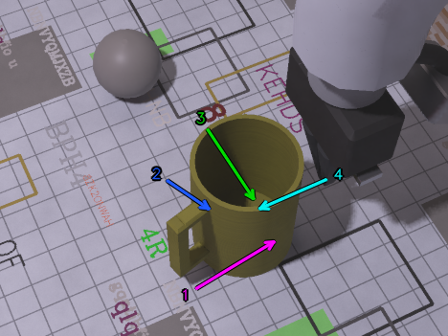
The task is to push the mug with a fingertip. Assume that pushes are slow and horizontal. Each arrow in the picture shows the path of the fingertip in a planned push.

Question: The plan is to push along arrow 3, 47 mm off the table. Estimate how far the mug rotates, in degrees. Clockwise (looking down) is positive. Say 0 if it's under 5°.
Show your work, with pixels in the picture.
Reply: The push goes from [207, 129] to [253, 198].
In the picture, it goes mostly down.
The center of mass is at [237, 208].
The push's line passes right of the center of mass.
Pushing down, right of the center of mass, turns it clockwise.
Answer: 15
